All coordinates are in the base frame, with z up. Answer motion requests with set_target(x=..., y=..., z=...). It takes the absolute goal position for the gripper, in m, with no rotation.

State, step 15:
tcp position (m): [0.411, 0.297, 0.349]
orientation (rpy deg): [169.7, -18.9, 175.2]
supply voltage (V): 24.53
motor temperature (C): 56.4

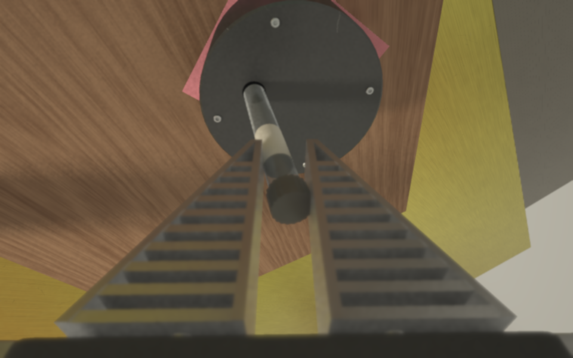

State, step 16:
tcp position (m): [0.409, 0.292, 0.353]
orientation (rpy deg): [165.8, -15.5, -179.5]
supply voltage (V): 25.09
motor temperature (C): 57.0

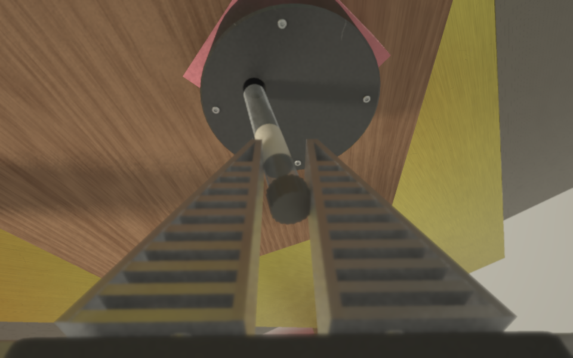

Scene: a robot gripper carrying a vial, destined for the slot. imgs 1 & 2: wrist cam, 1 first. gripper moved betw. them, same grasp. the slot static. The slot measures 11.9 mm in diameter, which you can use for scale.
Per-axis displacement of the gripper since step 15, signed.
[-0.002, -0.005, 0.004]
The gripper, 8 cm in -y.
set_target(x=0.409, y=0.212, z=0.353)
